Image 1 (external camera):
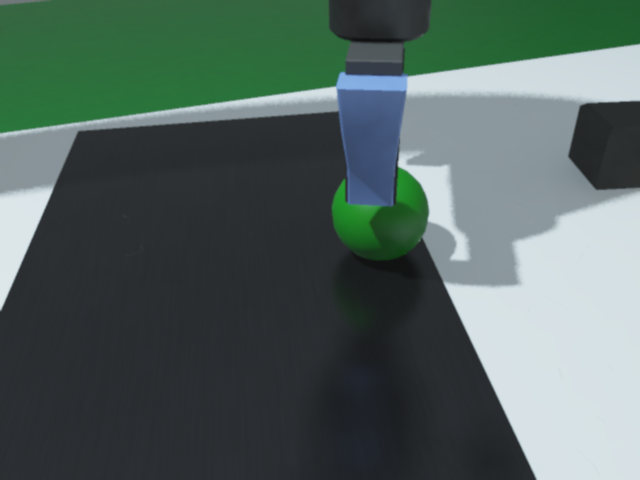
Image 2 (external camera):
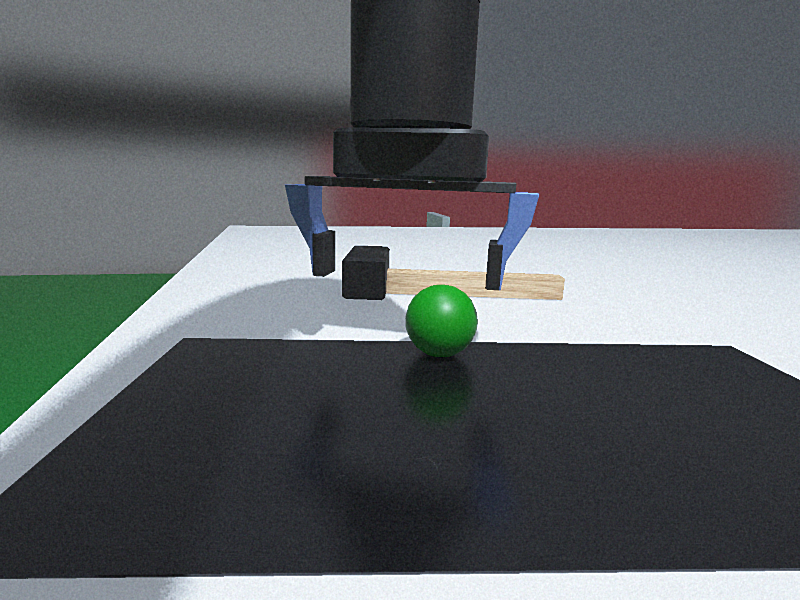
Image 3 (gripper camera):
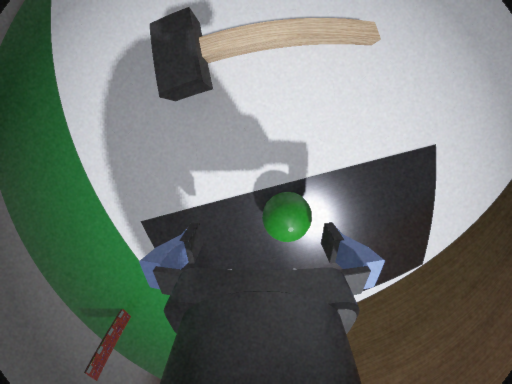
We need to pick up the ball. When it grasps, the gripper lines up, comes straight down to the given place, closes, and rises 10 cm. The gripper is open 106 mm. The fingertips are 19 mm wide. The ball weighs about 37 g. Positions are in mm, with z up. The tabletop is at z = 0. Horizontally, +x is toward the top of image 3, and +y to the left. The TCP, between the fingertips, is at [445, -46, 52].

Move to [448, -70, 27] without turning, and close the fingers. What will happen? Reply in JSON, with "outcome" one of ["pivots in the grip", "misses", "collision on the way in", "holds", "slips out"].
{"outcome": "holds"}

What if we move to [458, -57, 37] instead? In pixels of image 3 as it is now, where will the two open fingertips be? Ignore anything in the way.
[216, 213] and [330, 212]
